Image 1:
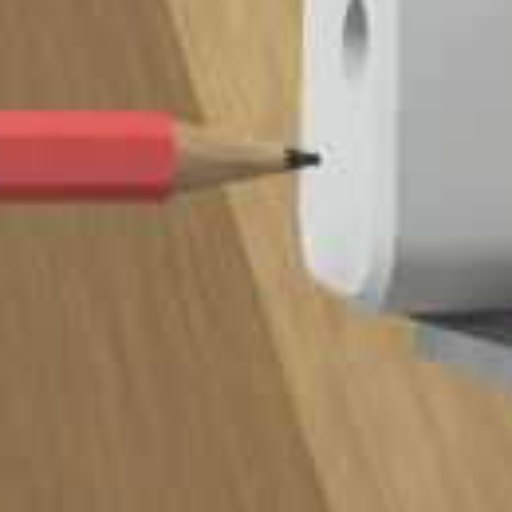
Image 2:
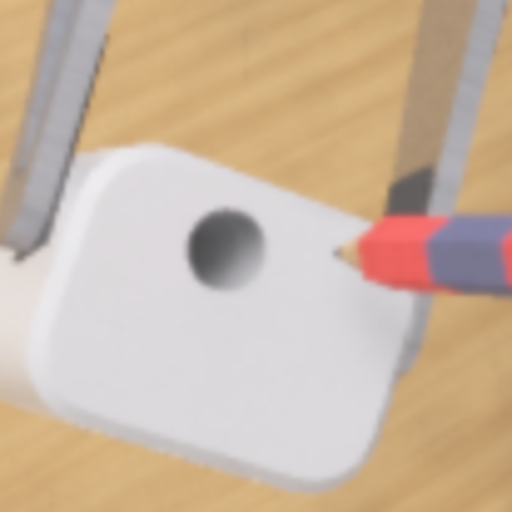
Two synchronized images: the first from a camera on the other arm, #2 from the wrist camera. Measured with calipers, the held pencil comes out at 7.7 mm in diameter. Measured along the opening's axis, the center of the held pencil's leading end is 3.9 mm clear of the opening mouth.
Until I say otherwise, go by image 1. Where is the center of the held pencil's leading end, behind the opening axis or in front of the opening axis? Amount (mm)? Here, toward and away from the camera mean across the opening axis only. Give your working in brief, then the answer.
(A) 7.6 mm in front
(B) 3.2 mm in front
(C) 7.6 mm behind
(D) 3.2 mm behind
Image 1: leading end at [320, 159], opening at [354, 43]
Image 2: leading end at [336, 252], opening at [226, 250]
Let g be the gap along the axis, d the offset away from image 1's camera, and s the offset downward in image 1
s ≈ 10.5 mm
In image 1 it looks 2.8 mm out along the axis: 0.96 g + 0.26 d - 0.01 s = 2.8
In image 2 it looks 0.1 mm across the axis (down is positive): 0.95 d + 0.3 s = 0.1
Solving: g = 3.9 mm, d = -3.2 mm
Answer: B

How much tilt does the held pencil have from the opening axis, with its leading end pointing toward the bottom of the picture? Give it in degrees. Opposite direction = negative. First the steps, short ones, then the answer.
Leading end at [320, 159]
20 mm back along its center line: [93, 157]
If it were straight, that would be at [93, 157]
The difference has a component of 0.0 px toward the bottom of the picture
At about 11.81 px/mm, that's 0.0 / 11.81 = 0.0 mm
Its back end leans asin(0.0 / 20) = 0° that way
Answer: 0

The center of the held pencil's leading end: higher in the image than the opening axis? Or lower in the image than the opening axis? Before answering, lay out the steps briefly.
Leading end at [320, 159], opening at [354, 43]
Gap along the axis ≈ 3.9 mm
Pushed straight in, it lands at [362, 159]
Its miss has a component of 116.6 px toward the bottom of the picture
Scale that way ≈ 11.13 px/mm
Offset = 116.6 / 11.13 = 10.5 mm
Answer: lower

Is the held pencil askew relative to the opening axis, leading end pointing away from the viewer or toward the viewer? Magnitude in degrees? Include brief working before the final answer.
If it were straight, the held pencil would be seen about 76° from end-on
It's seen about 76° from end-on
Its back end leans 76 - 76 = 0°
Answer: 0°

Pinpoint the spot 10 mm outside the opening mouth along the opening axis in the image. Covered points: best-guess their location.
[247, 40]

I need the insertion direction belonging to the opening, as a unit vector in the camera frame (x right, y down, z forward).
[0.97, 0.04, 0.24]

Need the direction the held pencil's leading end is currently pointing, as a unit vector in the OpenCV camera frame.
[0.97, 0.04, 0.24]

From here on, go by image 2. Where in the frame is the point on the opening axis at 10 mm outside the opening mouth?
[260, 250]

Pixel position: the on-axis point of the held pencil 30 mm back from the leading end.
[462, 255]

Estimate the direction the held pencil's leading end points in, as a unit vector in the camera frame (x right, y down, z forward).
[-0.47, 0.07, 0.88]

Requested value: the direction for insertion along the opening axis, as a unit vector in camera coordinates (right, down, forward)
[-0.47, 0.07, 0.88]

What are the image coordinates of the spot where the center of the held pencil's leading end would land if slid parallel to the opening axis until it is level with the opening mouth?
[322, 252]
